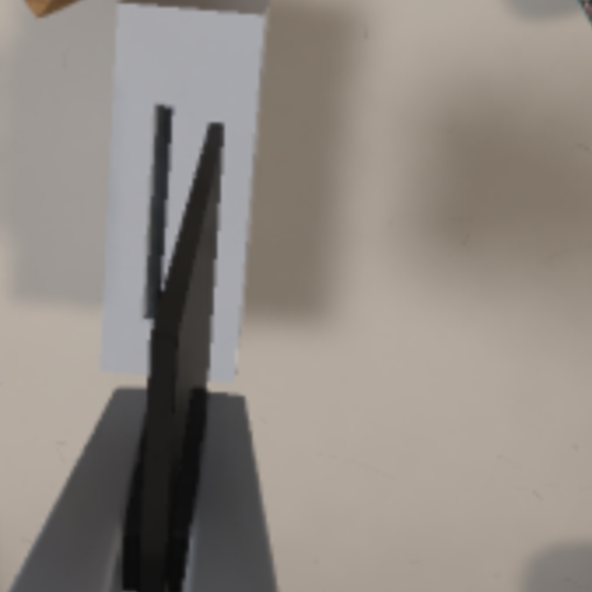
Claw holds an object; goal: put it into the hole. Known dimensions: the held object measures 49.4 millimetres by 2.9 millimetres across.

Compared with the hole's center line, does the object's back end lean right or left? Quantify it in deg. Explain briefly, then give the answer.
Tip at x=209, y=248
50 mm back along its center line: x=185, y=374
If it were straight, that would be at x=178, y=369
The difference has a component of 8.8 px right
At about 6.98 px/mm, that's 8.8 / 6.98 = 1.3 mm
Its back end leans asin(1.3 / 50) = 1° that way, so its tip points left
Answer: 1° right
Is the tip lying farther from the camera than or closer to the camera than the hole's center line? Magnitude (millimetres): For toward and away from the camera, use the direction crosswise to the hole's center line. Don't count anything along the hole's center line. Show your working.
Tip at x=209, y=248, hole at x=157, y=216
Gap along the axis ≈ 31.7 mm
Pushed straight in, it lands at x=222, y=198
Its miss has a component of 37.8 px closer to the camera
Scale that way ≈ 4.3 px/mm
Offset = 37.8 / 4.3 = 8.8 mm
Answer: 8.8 mm closer
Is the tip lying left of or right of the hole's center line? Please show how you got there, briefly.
Tip at x=209, y=248, hole at x=157, y=216
Gap along the axis ≈ 31.7 mm
Pushed straight in, it lands at x=222, y=198
Its miss has a component of 54.8 px right
Scale that way ≈ 4.53 px/mm
Offset = 54.8 / 4.53 = 12.1 mm
Answer: right
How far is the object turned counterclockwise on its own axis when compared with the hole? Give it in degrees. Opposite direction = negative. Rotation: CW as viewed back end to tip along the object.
1
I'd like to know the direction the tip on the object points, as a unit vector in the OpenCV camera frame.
[-0.01, -0.24, 0.97]
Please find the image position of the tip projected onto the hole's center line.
x=135, y=268
